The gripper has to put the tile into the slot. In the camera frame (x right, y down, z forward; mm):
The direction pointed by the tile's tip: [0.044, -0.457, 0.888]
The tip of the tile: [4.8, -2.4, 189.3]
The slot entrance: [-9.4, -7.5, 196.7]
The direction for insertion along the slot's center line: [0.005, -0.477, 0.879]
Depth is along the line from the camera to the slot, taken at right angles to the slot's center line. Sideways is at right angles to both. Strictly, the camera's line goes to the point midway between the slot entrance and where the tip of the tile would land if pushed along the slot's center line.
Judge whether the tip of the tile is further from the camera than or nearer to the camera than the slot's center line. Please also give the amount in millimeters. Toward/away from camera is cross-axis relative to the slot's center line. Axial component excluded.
Further, 0.4 mm

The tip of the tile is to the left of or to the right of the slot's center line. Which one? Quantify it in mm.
Right, 14.3 mm

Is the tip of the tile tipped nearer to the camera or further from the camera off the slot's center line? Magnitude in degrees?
Further, 1°

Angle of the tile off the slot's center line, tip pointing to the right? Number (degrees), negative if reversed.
2
